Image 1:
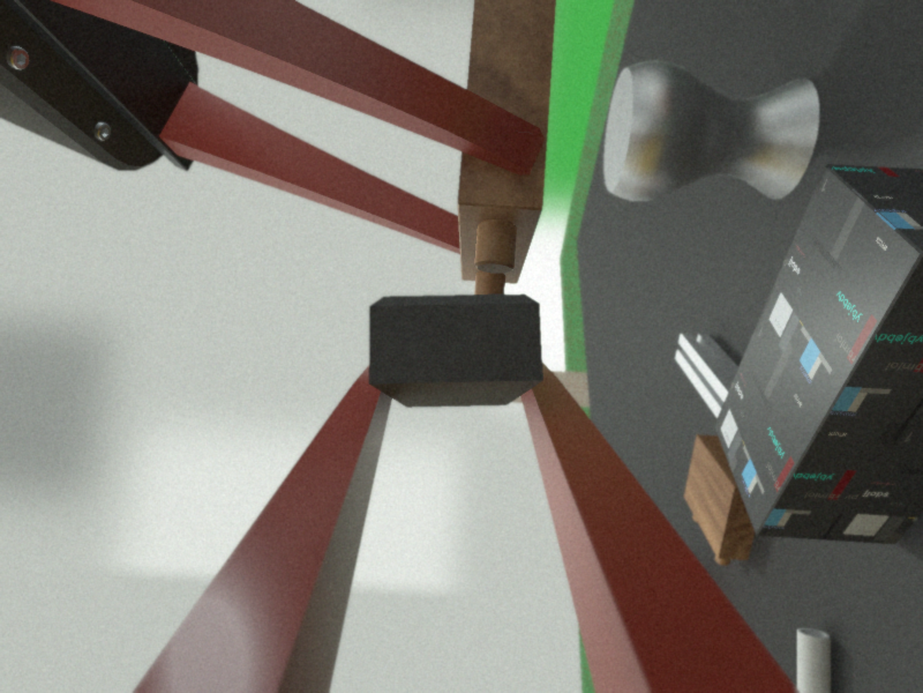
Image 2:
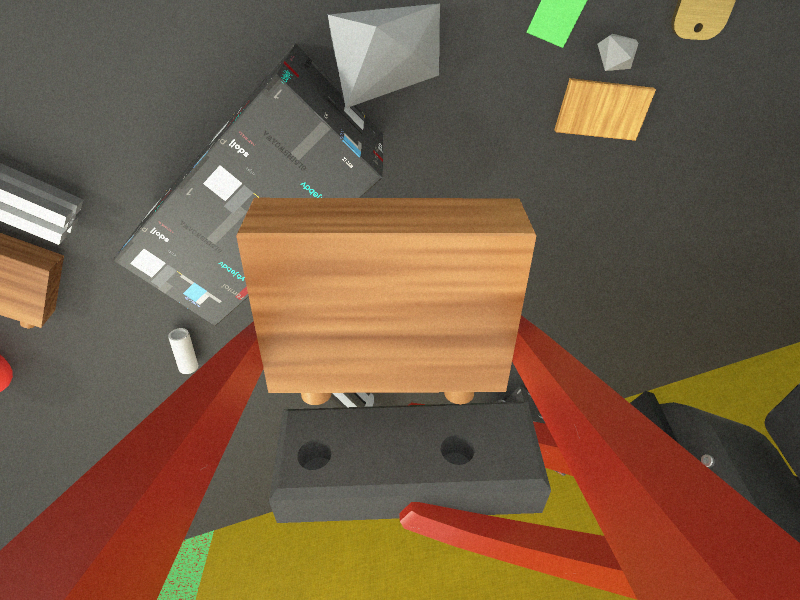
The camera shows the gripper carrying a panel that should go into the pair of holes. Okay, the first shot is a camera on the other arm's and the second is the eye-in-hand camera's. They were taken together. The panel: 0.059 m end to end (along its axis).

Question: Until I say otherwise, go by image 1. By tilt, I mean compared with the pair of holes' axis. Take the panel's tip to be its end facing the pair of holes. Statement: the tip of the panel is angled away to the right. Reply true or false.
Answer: false
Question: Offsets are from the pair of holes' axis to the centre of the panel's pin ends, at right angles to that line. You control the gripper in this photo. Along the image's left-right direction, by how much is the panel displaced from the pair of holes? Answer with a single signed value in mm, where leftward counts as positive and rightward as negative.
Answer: -11.9 mm
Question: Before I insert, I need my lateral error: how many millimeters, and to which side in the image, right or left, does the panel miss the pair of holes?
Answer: 11.9 mm, right
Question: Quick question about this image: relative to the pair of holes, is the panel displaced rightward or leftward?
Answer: It's displaced rightward.
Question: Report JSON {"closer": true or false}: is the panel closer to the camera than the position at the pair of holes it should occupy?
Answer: {"closer": true}
